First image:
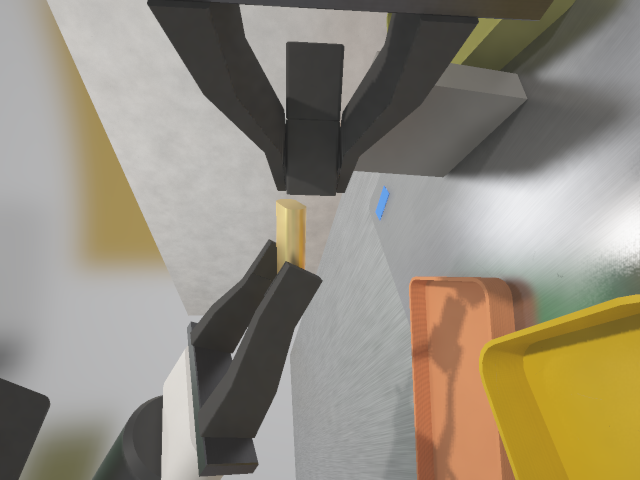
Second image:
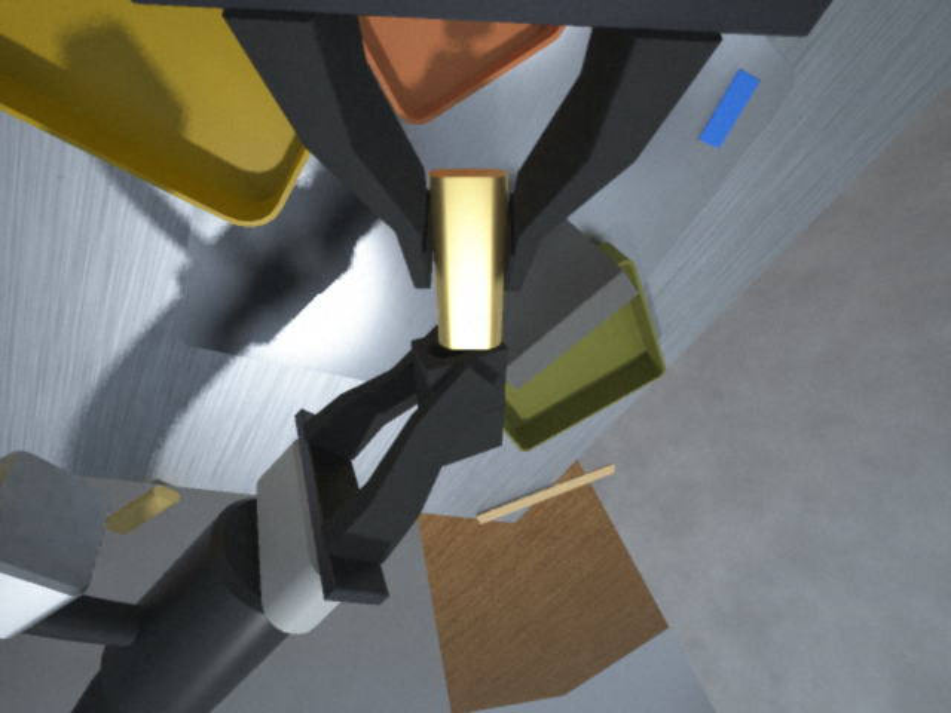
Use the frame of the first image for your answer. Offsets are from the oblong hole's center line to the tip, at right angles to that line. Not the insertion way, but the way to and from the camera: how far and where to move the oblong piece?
1.0 mm closer to the camera

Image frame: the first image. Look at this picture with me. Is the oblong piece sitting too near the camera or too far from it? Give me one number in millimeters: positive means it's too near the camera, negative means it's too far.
-1.0 mm

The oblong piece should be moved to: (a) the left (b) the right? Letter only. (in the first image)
b

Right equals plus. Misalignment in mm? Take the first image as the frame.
-9.4 mm
